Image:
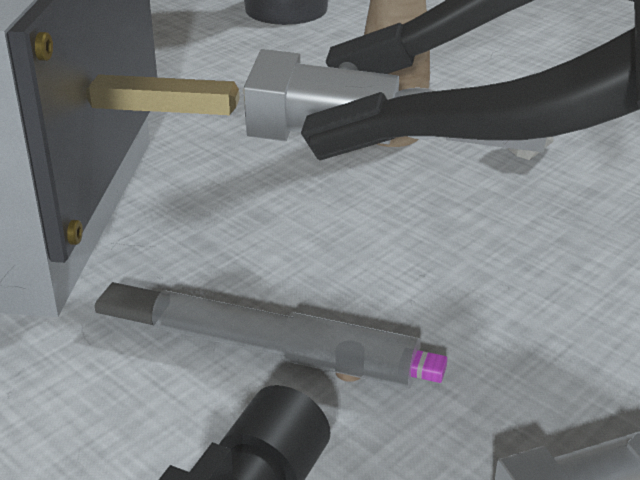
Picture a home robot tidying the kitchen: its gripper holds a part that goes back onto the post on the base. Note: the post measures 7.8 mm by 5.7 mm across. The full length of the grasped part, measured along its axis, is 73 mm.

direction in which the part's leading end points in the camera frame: [-0.98, -0.14, 0.14]

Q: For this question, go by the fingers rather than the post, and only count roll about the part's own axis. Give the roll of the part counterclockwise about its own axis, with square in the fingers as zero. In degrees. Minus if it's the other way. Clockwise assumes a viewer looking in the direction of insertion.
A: -1
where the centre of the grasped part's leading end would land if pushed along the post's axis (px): (238, 91)
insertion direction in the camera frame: [-0.99, -0.06, 0.09]
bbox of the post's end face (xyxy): [235, 89, 239, 107]

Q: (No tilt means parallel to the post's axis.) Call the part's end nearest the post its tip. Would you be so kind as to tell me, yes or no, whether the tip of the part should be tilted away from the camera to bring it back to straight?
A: No

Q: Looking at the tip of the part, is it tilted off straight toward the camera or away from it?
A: Away
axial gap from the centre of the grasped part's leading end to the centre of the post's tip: 3.8 mm
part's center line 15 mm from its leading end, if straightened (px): (312, 95)

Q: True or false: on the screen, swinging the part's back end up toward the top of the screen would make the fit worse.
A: False

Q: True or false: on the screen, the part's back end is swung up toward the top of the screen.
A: False
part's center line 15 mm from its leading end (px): (311, 99)
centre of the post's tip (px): (237, 98)
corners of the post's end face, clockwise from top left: (239, 89), (239, 99), (236, 107), (235, 97)
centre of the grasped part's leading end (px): (253, 92)

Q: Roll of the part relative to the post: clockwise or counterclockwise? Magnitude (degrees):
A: 10 degrees counterclockwise

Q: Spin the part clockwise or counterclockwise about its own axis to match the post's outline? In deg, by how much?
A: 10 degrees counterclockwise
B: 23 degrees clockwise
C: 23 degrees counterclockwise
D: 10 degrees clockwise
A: D

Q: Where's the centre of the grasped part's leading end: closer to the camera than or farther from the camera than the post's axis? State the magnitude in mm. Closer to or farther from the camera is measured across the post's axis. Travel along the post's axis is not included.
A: 1.2 mm farther
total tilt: 6 degrees
